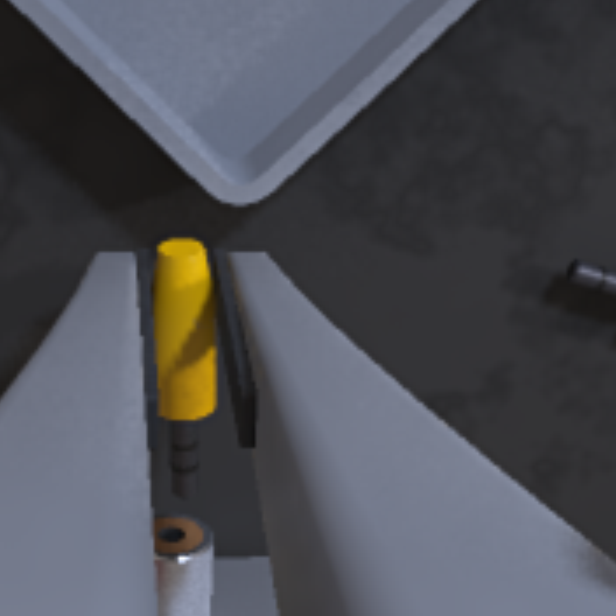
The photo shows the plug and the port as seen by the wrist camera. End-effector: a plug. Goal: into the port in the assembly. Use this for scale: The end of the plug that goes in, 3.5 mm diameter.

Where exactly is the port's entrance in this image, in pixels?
[171, 534]
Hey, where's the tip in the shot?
[184, 493]
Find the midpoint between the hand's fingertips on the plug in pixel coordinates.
[179, 270]
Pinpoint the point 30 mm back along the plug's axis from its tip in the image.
[181, 291]
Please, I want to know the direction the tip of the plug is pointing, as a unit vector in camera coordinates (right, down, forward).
[0.04, 0.94, 0.33]
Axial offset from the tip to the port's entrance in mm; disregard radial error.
7.7 mm
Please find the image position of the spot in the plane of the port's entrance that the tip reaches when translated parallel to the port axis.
[182, 539]
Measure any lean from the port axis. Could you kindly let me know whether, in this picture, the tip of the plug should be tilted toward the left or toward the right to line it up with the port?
The tip should be tilted toward the left.
